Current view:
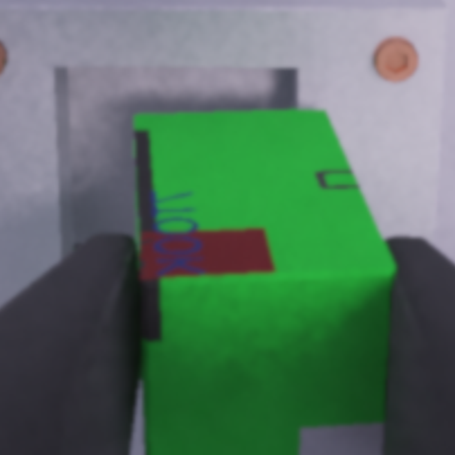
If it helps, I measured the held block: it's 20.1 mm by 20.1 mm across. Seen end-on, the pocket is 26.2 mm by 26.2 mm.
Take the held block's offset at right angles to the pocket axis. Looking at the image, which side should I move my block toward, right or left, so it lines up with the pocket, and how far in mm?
Left, 5.7 mm
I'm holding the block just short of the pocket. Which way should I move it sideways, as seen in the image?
Left.
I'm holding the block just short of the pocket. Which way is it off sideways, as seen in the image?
Right.
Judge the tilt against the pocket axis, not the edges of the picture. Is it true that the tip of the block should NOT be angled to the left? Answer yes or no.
yes
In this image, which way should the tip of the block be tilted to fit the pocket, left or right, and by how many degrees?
Right, 5 degrees
